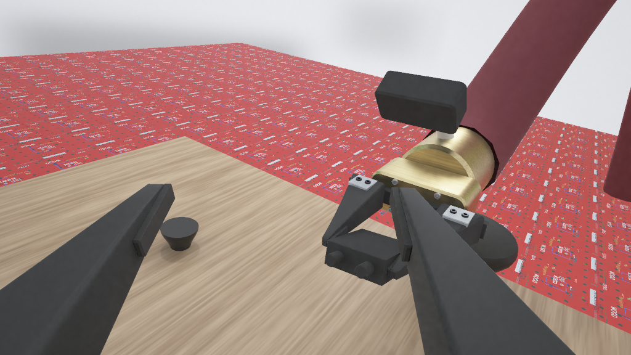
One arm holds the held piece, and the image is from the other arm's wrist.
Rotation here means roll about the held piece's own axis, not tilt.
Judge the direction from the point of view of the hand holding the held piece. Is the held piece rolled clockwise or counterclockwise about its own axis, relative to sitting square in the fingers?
Clockwise

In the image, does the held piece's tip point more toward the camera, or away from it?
Toward

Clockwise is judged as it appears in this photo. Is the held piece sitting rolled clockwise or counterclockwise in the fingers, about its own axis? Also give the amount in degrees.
Counterclockwise, 6°

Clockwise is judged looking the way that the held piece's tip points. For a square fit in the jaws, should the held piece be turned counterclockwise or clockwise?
Counterclockwise

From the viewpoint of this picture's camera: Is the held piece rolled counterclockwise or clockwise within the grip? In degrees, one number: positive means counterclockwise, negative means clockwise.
+6
